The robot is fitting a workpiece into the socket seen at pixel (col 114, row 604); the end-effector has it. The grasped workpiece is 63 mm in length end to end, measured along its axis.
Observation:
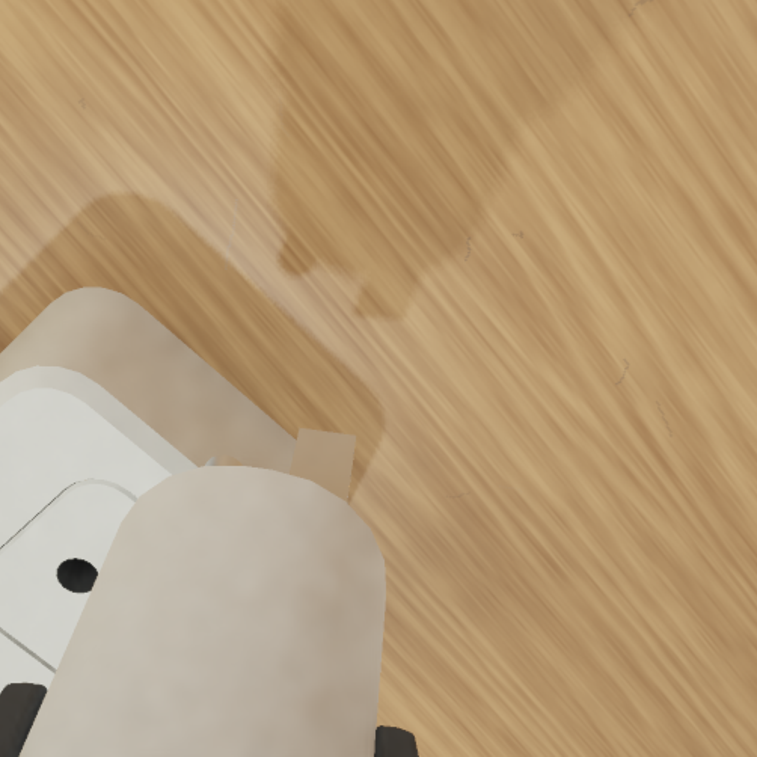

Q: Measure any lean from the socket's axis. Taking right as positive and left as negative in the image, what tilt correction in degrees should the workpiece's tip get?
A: -2°
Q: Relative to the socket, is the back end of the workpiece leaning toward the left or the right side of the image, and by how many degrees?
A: Toward the left side, 2 degrees
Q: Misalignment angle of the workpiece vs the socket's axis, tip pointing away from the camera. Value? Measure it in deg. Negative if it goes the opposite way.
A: 0
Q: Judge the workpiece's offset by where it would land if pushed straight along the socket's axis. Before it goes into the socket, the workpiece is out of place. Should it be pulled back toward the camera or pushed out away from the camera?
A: Pushed out
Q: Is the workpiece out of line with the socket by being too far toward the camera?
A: Yes
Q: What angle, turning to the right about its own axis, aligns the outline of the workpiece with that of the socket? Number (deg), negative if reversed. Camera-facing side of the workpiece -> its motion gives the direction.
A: 39
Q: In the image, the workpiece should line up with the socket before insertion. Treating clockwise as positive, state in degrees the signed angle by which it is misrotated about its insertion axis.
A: -39°
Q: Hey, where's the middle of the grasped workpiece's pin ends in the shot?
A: (276, 477)
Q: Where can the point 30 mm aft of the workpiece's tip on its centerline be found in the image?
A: (228, 678)
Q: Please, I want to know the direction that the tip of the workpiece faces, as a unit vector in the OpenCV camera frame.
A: [0.09, -0.34, 0.94]
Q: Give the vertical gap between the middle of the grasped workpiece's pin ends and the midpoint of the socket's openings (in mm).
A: 1.6 mm
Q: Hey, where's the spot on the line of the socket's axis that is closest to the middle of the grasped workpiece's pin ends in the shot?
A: (111, 614)
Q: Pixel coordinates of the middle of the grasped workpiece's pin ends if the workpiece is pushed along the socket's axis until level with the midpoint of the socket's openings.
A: (278, 469)
